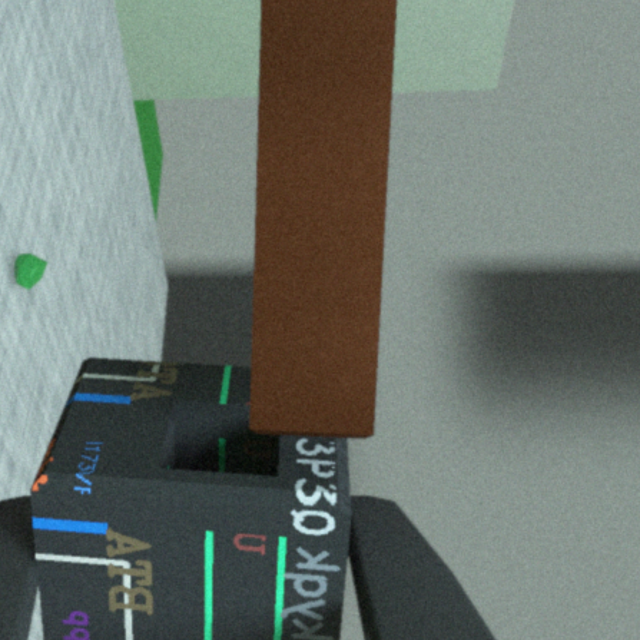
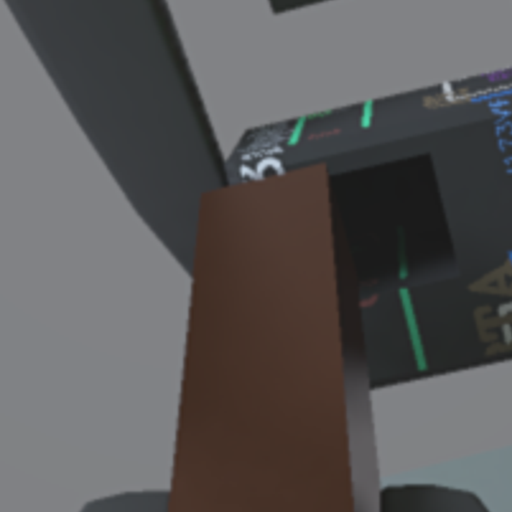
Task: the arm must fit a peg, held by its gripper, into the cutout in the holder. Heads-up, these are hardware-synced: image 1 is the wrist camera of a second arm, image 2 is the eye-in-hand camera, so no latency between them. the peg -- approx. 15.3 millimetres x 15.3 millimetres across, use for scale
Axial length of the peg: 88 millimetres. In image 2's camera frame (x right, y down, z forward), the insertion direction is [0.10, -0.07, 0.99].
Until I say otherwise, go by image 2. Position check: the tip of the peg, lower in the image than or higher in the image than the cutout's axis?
higher
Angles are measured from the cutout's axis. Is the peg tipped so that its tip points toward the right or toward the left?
Its tip points toward the left.
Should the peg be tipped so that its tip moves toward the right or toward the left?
Its tip should move toward the right.
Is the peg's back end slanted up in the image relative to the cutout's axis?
no
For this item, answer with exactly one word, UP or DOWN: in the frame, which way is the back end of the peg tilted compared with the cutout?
DOWN
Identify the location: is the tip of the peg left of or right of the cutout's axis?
left
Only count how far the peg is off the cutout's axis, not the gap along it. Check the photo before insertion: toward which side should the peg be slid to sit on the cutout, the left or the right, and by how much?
The right, 12 mm
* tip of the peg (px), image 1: [310, 416]
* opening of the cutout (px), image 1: [223, 436]
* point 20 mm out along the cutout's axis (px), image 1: [225, 310]
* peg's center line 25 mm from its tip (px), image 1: [317, 230]
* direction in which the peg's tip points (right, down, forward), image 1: [-0.01, 0.98, 0.20]
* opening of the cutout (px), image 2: [382, 228]
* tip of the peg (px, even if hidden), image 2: [279, 231]
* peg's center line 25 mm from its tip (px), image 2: [280, 327]
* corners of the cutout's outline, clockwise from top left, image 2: [304, 181], [430, 152], [460, 276], [335, 303]
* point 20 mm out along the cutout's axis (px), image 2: [381, 263]
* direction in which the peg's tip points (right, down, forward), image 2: [0.03, -0.29, 0.96]
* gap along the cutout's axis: 7 mm
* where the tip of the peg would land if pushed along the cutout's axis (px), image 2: [283, 221]
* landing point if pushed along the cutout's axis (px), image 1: [307, 458]
